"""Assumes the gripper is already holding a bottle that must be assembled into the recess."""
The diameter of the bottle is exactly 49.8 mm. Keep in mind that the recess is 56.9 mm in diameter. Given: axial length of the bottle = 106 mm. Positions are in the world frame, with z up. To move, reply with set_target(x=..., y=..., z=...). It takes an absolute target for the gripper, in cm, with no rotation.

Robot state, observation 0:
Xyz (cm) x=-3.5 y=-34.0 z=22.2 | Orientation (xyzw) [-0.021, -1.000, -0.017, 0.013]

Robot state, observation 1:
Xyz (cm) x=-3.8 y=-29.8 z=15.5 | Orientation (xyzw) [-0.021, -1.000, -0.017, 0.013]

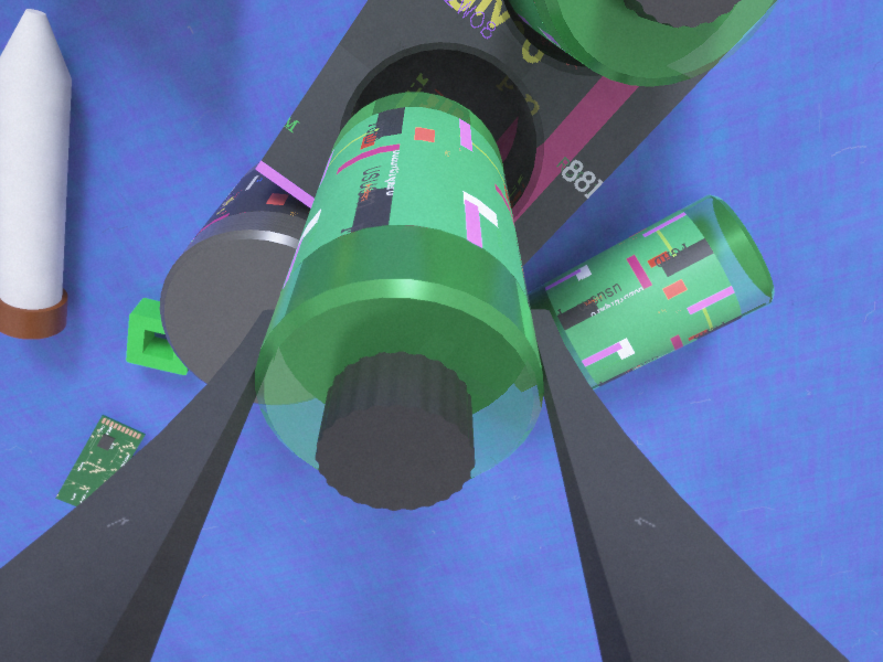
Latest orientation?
[-0.021, -1.000, -0.017, 0.013]
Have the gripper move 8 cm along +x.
set_target(x=4.2, y=-29.8, z=15.5)
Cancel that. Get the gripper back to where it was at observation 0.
set_target(x=-3.5, y=-34.0, z=22.2)
